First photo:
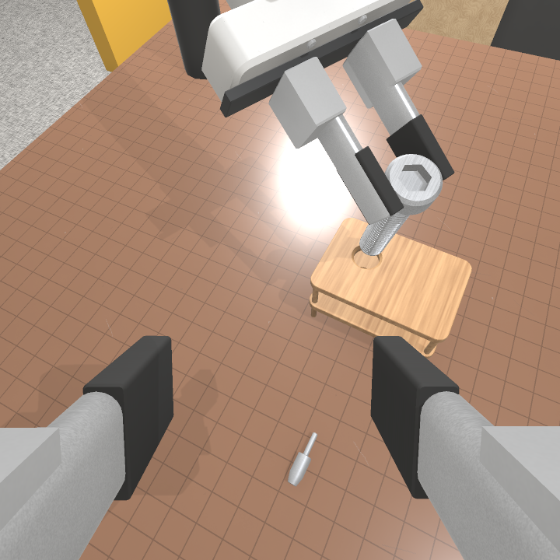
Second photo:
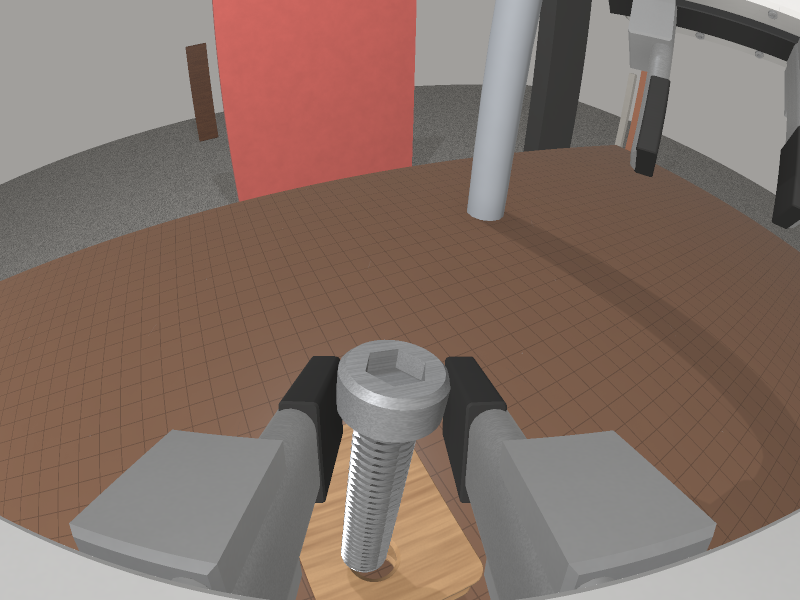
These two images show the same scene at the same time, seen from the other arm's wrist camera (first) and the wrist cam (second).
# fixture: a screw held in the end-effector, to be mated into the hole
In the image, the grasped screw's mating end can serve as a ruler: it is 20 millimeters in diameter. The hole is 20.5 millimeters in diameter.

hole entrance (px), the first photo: (366, 256)
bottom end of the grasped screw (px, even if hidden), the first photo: (371, 244)
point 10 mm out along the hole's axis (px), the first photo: (368, 249)
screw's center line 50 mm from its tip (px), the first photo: (388, 218)
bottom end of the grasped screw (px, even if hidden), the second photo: (363, 554)
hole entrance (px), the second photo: (373, 557)
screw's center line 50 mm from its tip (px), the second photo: (375, 487)
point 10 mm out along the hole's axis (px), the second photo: (373, 552)
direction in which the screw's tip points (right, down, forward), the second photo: [-0.14, 0.89, 0.43]
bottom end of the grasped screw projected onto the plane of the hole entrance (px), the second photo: (364, 560)
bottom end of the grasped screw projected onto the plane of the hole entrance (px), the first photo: (369, 252)
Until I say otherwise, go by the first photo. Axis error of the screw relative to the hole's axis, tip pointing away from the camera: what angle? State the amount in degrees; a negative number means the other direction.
14
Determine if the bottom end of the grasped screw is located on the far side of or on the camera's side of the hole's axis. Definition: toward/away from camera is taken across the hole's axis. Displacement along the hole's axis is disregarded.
far side
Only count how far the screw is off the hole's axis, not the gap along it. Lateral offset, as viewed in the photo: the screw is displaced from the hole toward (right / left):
Right
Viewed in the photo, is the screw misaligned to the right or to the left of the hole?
Right
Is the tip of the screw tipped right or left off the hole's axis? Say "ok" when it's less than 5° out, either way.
left
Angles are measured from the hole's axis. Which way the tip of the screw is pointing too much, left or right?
It points too much to the left.
